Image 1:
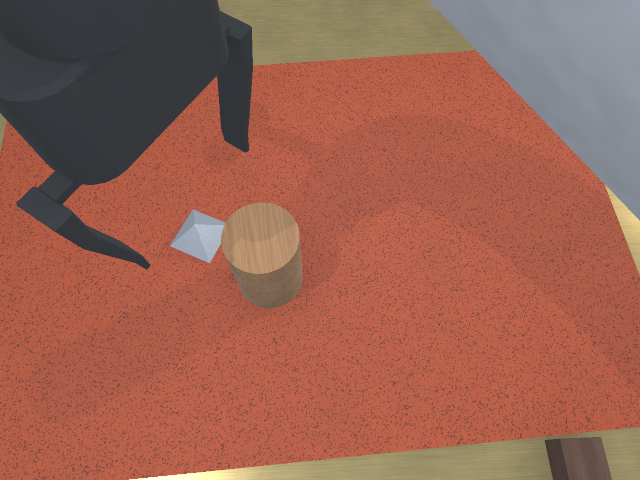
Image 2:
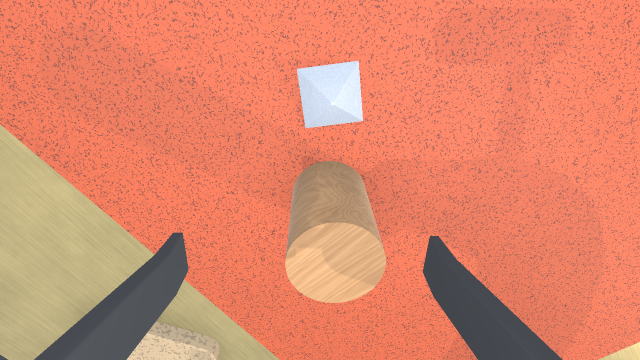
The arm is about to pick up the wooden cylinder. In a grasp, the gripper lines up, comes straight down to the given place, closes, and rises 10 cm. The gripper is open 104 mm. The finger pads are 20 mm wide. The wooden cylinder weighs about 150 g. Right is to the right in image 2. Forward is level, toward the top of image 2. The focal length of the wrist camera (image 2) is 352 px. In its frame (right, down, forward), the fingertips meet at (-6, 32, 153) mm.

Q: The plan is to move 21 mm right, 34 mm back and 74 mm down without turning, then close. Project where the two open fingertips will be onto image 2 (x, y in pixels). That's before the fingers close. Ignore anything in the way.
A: (262, 225) and (417, 227)

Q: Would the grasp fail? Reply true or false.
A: false

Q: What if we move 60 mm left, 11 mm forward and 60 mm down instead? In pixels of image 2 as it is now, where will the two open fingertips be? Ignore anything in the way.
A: (109, 171) and (294, 175)

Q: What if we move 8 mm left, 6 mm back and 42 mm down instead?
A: (198, 213) and (388, 216)
